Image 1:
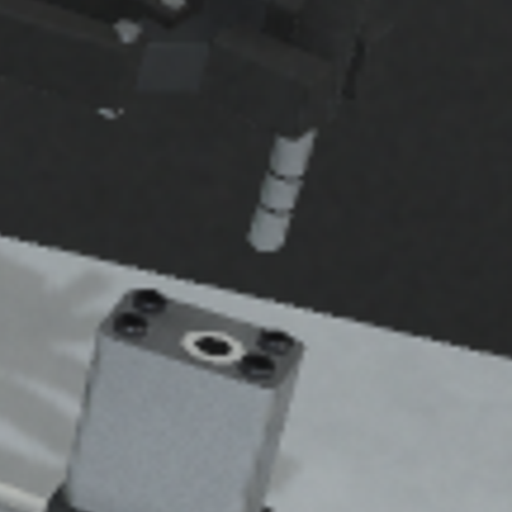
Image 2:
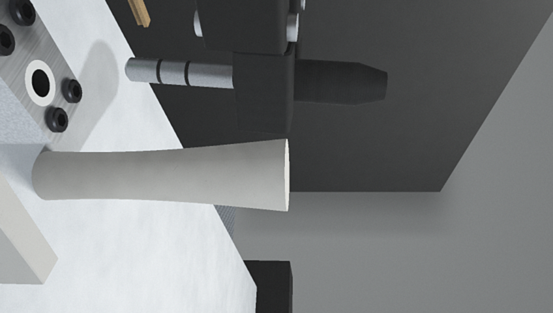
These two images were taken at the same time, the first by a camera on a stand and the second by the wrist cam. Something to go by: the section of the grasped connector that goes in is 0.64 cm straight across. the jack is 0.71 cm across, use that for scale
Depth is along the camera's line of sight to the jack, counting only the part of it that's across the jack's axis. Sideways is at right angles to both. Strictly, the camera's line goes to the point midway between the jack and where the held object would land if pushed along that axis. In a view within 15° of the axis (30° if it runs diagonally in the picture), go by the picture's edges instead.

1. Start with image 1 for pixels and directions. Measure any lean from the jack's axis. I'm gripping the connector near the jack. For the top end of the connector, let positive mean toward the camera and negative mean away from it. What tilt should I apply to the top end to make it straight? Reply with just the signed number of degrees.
-5

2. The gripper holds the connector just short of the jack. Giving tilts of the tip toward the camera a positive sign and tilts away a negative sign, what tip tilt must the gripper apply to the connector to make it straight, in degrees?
+5°

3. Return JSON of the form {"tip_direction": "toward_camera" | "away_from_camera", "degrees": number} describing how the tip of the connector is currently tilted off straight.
{"tip_direction": "away_from_camera", "degrees": 5}

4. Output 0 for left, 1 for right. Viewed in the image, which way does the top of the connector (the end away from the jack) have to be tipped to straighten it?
0

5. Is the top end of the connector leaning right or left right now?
Right

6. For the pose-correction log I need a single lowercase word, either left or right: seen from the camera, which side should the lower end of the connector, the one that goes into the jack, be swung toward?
right

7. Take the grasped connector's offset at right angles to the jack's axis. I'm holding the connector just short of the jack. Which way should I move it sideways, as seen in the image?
Left.

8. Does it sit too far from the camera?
Yes.

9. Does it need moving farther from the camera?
No.

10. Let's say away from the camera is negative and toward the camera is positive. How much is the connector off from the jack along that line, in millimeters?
-7.7 mm
